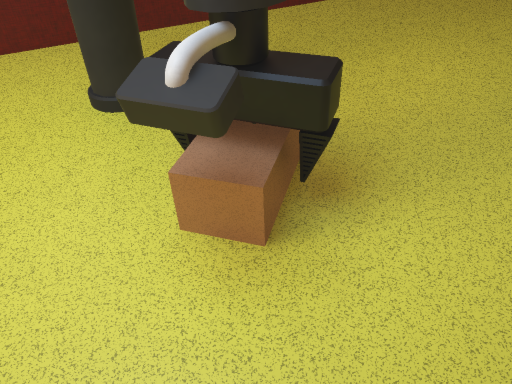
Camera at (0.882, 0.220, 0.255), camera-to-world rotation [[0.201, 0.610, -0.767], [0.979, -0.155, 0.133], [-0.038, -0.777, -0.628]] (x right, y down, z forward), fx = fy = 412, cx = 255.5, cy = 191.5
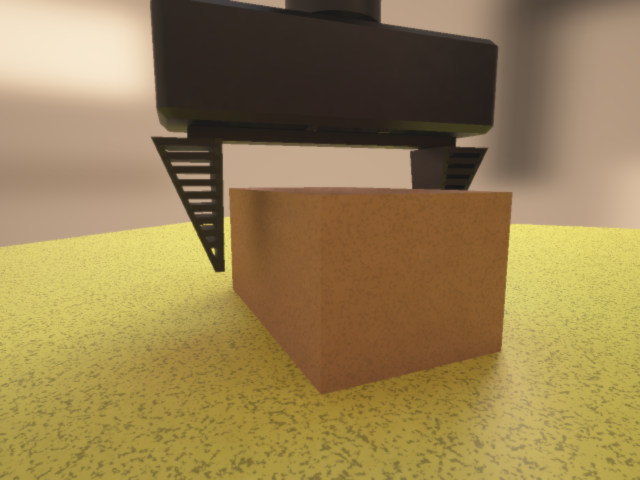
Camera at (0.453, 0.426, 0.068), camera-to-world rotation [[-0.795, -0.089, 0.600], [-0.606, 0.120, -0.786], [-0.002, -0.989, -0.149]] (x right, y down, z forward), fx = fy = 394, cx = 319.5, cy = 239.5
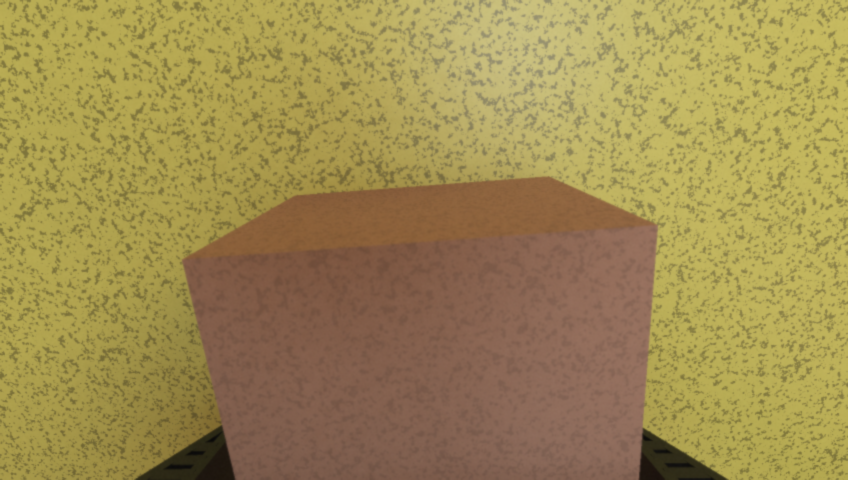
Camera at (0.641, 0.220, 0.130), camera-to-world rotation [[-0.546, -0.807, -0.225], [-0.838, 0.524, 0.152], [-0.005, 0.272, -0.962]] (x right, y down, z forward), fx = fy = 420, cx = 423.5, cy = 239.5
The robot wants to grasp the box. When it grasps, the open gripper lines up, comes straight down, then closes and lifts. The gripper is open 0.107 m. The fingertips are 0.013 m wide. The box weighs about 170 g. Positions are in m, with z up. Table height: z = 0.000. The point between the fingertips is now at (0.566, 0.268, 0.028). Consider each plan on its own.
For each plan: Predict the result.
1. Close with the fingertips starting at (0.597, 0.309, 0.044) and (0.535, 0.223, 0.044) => It's held firmly, and lifts cleanly.
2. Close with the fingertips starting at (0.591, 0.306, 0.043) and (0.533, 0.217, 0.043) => It's held firmly, and lifts cleanly.
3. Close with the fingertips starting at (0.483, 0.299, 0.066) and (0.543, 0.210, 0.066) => The fingers miss it, and close on air.
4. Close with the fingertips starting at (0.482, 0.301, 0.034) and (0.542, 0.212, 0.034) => It slips out as the fingers close.
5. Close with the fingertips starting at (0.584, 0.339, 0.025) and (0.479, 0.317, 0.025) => It slips out as the fingers close.
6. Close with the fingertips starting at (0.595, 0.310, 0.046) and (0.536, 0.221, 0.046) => It's held firmly, and lifts cleanly.
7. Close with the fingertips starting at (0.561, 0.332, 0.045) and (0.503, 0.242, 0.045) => It's held firmly, and lifts cleanly.
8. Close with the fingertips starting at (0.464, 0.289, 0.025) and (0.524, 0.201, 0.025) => It slips out as the fingers close.
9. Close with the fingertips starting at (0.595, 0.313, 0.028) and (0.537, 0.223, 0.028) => It's held firmly, and lifts cleanly.
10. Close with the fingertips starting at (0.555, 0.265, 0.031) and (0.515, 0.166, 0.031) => A finger hits the box on the way in.
